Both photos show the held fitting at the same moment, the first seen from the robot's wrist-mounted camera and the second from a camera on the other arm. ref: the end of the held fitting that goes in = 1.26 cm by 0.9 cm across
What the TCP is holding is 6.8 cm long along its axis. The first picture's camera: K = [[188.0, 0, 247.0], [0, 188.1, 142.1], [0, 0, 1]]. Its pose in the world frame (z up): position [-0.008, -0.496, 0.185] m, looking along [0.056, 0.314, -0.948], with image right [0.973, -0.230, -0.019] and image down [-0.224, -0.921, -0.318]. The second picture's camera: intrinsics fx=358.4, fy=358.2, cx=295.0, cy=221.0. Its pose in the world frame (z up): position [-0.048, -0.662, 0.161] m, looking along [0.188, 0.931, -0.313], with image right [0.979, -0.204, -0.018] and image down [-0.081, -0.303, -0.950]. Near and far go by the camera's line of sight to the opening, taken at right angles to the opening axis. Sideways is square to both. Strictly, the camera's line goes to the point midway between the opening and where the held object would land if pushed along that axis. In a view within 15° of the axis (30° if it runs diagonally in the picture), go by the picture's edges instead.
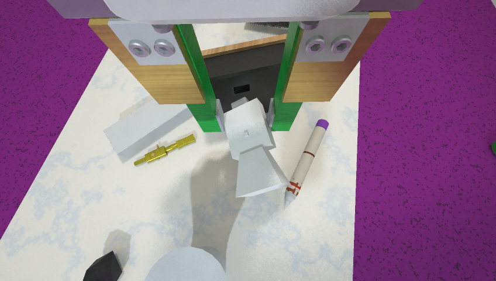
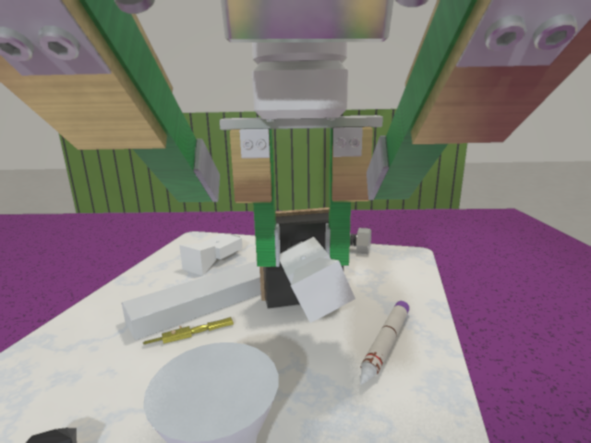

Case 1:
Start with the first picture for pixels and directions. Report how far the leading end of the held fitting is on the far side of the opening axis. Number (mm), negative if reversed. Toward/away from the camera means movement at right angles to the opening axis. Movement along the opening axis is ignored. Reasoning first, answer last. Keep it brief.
The first picture: tip at [240, 102], opening at [241, 89]
The second picture: tip at [297, 250], opening at [298, 245]
Let g be the gap along the axis, d the offset away from the first picture's camera, and s the offset to the right in the first picture
s ≈ -3.8 mm
In the first picture it looks 9.1 mm out along the axis: 0.83 g + 0.56 d + 0.01 s = 9.1
In the second picture it looks 2.3 mm out along the axis: 0.42 g + 0.84 d + 0.34 s = 2.3
Solving: g = 12.3 mm, d = -1.9 mm
So: -1.9
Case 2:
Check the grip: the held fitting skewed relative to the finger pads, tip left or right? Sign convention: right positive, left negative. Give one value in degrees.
-14
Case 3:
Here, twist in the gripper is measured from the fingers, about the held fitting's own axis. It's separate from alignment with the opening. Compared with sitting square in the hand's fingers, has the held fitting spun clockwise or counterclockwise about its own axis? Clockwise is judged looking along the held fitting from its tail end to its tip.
counterclockwise
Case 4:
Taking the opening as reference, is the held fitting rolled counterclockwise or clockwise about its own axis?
counterclockwise
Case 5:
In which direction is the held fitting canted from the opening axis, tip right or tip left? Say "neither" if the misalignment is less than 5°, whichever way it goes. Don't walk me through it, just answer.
neither
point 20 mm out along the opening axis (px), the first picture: [247, 111]
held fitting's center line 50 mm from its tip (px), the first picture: [257, 164]
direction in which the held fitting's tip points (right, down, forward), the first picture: [-0.25, -0.91, 0.34]
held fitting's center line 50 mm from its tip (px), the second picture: [315, 278]
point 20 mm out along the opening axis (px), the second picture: [304, 255]
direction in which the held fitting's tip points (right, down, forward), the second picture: [-0.22, -0.28, 0.94]
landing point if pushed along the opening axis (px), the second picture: [293, 244]
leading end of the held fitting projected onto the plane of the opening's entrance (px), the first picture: [236, 89]
